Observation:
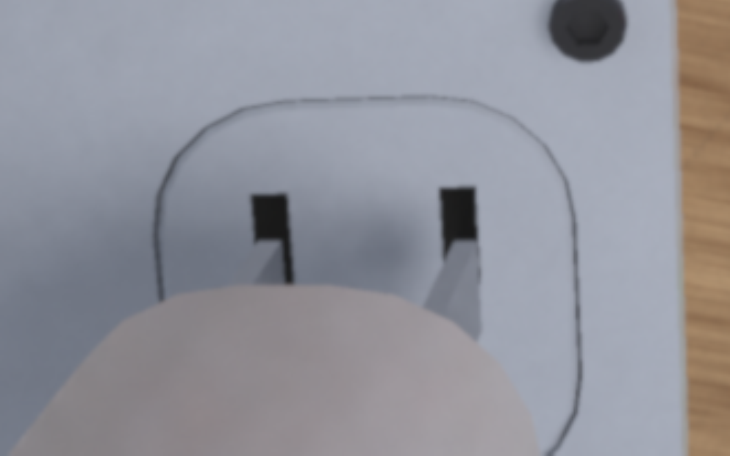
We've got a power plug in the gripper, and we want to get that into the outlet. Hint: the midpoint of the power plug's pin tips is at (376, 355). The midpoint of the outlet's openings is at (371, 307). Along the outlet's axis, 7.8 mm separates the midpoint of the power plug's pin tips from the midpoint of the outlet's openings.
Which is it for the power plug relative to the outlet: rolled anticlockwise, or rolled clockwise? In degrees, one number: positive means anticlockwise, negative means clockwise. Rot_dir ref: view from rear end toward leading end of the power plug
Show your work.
Across its leading end, its midline runs from (268, 355) to (484, 355)
Matched to the outlet, that would run from (268, 355) to (484, 355)
So it's rolled about 0°
So: 0

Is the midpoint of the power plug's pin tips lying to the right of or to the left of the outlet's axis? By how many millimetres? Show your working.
Leading end at (376, 355), outlet at (371, 307)
Gap along the axis ≈ 7.8 mm
Pushed straight in, it lands at (394, 299)
Its miss has a component of 19.4 px to the right
Scale that way ≈ 14.56 px/mm
Offset = 19.4 / 14.56 = 1.3 mm
So: 1.3 mm right

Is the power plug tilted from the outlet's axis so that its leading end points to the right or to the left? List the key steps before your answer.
Leading end at (376, 355)
10 mm back along its center line: (335, 437)
If it were straight, that would be at (350, 438)
The difference has a component of 14.9 px to the left
At about 16.67 px/mm, that's 14.9 / 16.67 = 0.9 mm
Its rear end leans asin(0.9 / 10) = 5° that way, so its leading end points to the right
So: right

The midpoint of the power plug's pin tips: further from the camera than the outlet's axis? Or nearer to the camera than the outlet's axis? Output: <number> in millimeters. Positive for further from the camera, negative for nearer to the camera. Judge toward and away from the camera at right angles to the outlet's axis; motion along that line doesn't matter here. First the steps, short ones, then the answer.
Leading end at (376, 355), outlet at (371, 307)
Gap along the axis ≈ 7.8 mm
Pushed straight in, it lands at (394, 299)
Its miss has a component of 14.0 px nearer to the camera
Scale that way ≈ 13.25 px/mm
Offset = 14.0 / 13.25 = 1.1 mm
So: -1.1

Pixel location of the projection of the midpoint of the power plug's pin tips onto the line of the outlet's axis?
(352, 364)
